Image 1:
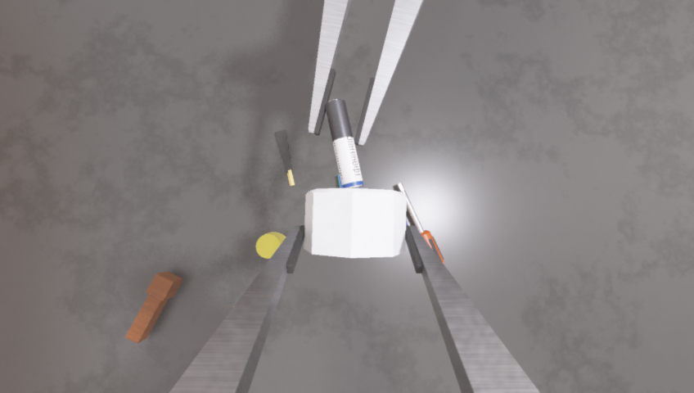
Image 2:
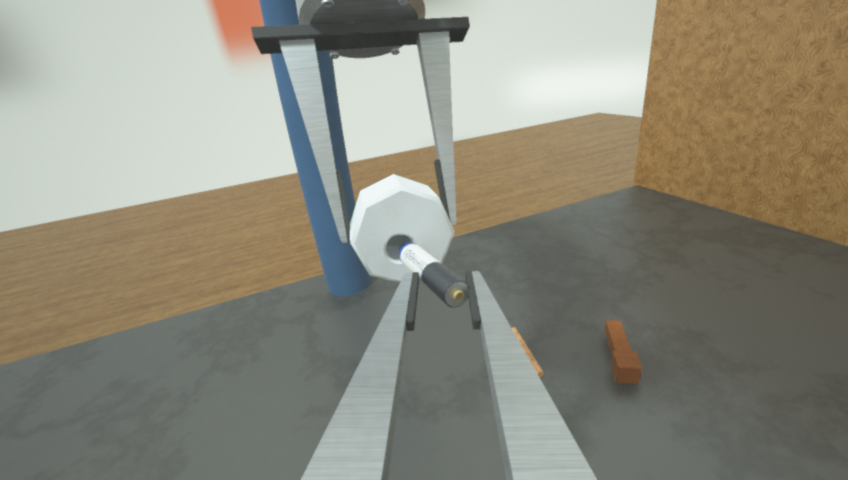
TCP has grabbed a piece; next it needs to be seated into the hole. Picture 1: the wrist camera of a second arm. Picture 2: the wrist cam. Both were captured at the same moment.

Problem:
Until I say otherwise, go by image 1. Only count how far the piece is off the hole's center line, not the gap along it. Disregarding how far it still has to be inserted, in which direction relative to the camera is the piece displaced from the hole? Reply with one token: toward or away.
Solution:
away

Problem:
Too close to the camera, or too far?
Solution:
Too far.

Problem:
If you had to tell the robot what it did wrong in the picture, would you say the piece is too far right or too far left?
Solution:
I'd say it's too far left.

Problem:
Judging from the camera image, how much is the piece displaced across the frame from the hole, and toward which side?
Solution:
4 mm toward the left

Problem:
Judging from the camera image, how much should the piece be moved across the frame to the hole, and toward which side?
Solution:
4 mm toward the right

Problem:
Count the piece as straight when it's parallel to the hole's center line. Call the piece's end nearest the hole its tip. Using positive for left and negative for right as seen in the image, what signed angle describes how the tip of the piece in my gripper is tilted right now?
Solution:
-14°

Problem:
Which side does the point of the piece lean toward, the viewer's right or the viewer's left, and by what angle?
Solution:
The viewer's right, 14°
